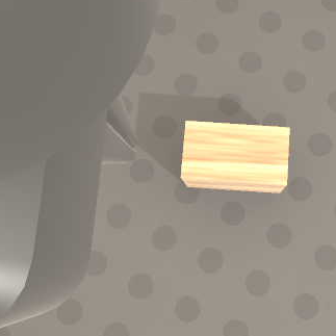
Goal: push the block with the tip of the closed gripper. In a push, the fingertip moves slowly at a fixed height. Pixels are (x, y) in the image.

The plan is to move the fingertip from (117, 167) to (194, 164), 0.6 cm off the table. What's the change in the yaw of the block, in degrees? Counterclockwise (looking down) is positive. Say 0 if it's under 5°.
0
